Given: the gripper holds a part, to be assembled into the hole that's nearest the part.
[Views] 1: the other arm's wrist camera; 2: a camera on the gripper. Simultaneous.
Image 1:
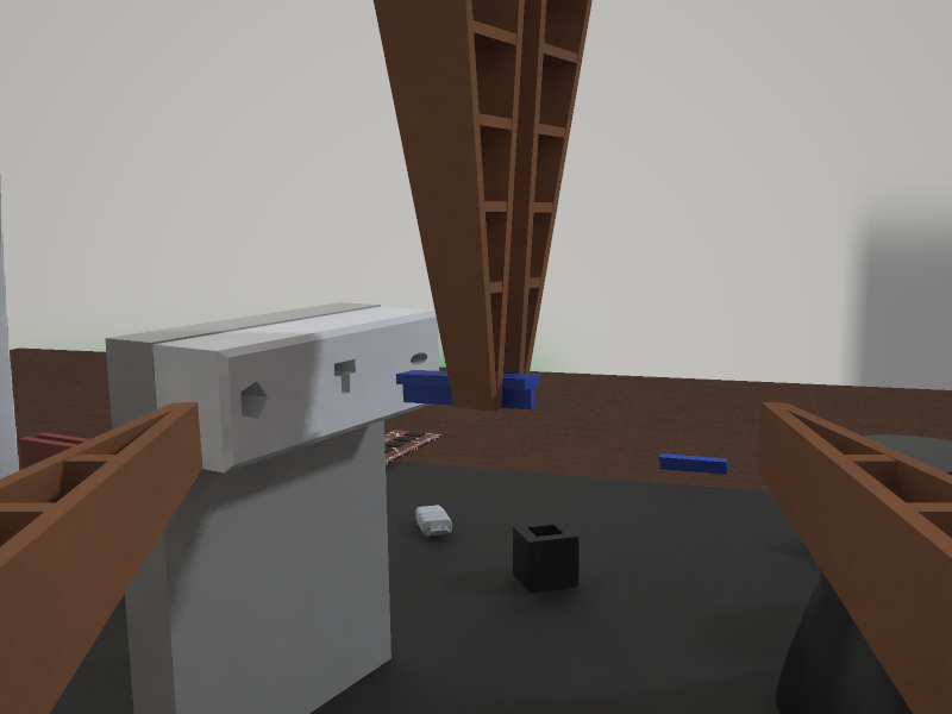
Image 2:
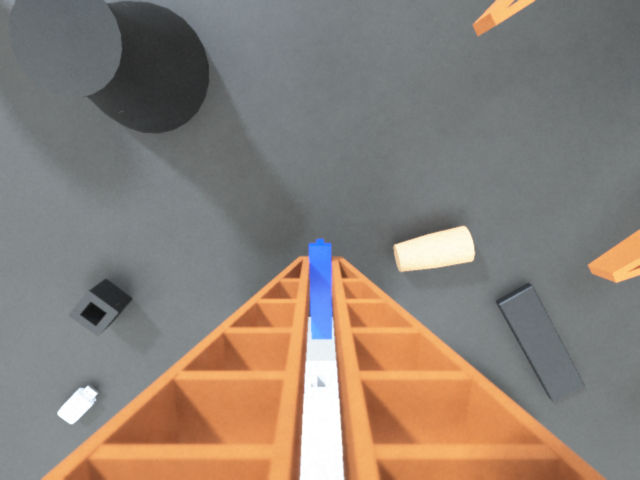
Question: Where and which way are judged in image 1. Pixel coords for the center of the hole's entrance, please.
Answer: [345, 377]
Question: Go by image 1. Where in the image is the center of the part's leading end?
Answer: [405, 386]
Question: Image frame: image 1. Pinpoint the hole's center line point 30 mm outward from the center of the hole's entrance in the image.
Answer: [439, 387]
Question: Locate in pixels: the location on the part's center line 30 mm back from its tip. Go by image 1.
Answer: [509, 391]
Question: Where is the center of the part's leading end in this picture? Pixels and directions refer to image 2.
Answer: [321, 334]
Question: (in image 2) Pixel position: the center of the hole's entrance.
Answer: [321, 380]
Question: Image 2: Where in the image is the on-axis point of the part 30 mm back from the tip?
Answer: [320, 259]
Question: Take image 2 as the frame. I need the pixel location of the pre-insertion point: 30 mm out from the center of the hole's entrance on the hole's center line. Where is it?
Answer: [321, 309]
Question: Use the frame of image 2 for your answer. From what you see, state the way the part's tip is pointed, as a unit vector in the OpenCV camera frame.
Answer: [0.02, 0.95, 0.30]
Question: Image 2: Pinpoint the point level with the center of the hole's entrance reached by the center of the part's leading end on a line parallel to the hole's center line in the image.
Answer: [321, 379]
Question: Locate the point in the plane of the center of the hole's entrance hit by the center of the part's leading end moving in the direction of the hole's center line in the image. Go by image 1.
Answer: [345, 380]
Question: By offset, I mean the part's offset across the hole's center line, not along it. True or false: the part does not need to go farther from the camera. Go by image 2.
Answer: True
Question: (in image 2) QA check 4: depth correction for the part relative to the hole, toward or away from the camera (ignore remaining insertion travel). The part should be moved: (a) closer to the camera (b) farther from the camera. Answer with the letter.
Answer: a
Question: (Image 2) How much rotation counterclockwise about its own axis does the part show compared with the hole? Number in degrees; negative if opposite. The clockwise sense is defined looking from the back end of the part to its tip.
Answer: -1
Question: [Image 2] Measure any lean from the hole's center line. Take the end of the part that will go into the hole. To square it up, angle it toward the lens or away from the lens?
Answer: Toward the lens
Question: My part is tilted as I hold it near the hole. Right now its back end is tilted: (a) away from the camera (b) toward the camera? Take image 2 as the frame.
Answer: b
